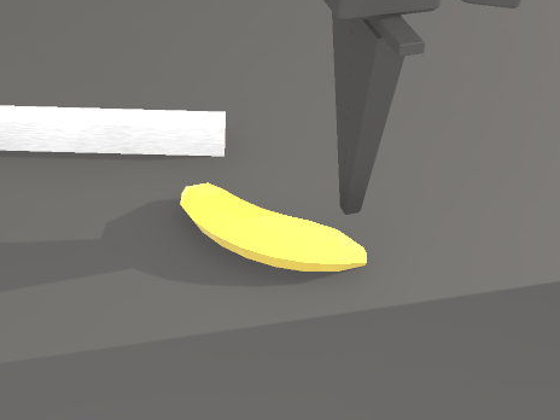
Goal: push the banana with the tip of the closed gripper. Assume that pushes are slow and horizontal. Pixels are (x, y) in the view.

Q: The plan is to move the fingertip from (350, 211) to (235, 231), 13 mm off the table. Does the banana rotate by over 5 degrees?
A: Yes
